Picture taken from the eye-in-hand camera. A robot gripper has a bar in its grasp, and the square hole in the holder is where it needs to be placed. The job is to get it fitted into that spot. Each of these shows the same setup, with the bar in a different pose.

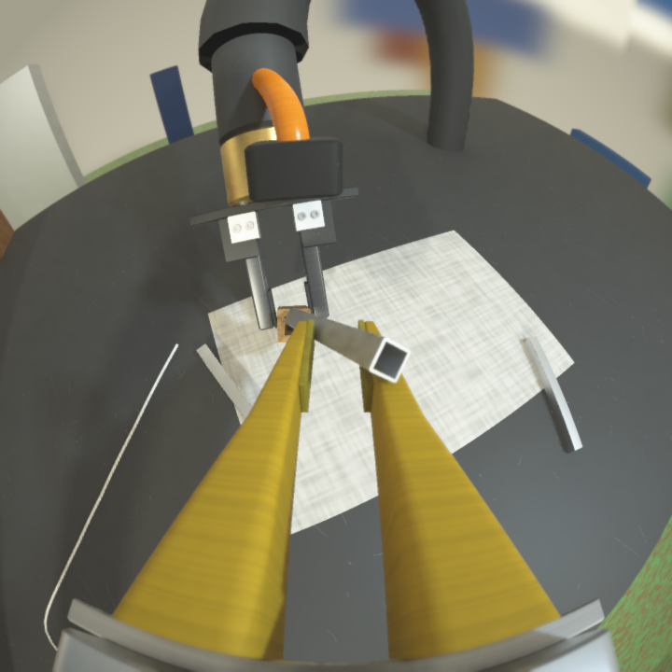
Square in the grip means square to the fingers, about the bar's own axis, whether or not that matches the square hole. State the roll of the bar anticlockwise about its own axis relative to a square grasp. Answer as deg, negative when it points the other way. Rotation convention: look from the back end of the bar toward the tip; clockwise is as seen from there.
-28
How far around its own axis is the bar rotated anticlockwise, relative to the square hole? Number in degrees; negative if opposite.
-28
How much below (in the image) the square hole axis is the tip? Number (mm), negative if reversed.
-5.3
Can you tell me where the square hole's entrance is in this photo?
(294, 325)

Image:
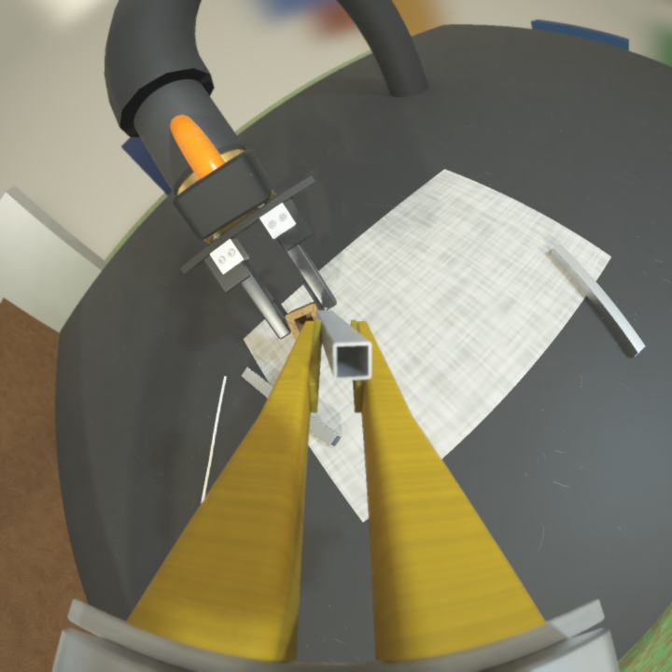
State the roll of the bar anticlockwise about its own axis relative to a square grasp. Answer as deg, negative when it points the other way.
1
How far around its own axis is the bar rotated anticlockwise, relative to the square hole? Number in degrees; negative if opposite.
-21
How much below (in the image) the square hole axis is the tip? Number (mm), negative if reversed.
-5.1
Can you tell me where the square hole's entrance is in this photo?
(305, 324)

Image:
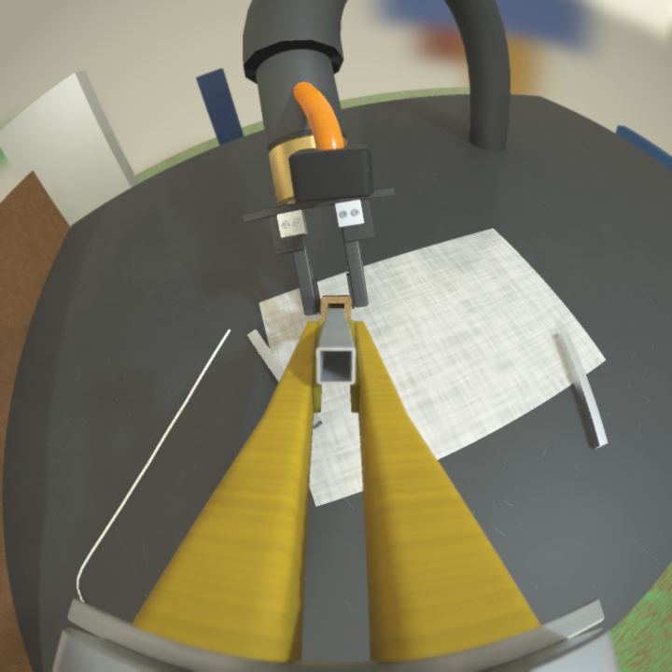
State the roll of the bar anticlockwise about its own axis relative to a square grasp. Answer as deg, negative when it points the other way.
0
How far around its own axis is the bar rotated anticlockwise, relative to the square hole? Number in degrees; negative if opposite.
0
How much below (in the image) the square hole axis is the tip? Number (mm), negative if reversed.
0.0
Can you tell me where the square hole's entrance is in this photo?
(336, 312)
